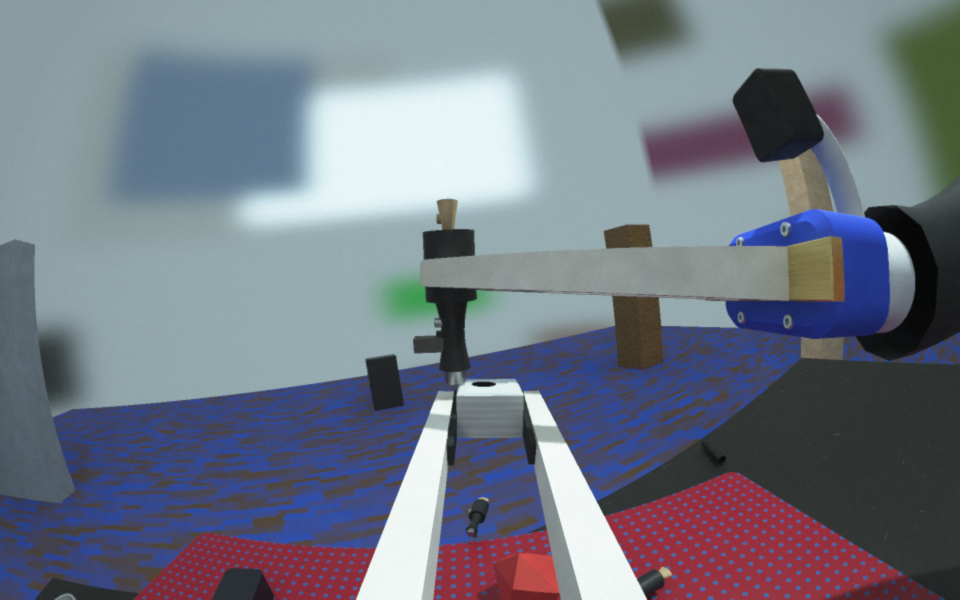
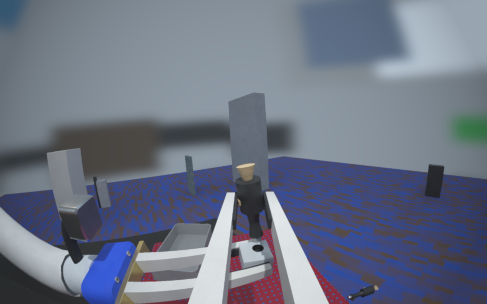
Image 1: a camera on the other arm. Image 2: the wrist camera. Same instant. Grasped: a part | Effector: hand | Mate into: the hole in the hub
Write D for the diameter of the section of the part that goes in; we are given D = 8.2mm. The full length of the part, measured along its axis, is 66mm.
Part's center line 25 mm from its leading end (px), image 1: (452, 315)
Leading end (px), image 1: (455, 381)
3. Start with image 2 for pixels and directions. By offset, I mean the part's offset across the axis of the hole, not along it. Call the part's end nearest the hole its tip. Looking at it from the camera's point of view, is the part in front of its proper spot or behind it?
behind
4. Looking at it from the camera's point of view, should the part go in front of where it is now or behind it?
front
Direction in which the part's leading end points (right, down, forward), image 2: [0.15, 0.97, 0.21]
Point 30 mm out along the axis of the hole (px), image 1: (483, 302)
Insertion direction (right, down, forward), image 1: [0.00, 1.00, 0.00]
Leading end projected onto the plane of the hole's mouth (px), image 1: (455, 383)
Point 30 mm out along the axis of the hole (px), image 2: (259, 217)
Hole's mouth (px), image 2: (257, 248)
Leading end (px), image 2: (256, 239)
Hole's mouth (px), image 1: (483, 384)
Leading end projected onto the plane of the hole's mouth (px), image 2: (256, 239)
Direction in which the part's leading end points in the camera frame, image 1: [0.04, 0.99, 0.13]
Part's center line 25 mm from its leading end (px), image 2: (253, 215)
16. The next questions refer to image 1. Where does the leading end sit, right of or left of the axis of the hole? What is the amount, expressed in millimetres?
10.4 mm left
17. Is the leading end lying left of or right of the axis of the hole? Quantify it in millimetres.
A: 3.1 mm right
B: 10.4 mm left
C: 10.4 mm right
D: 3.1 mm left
B
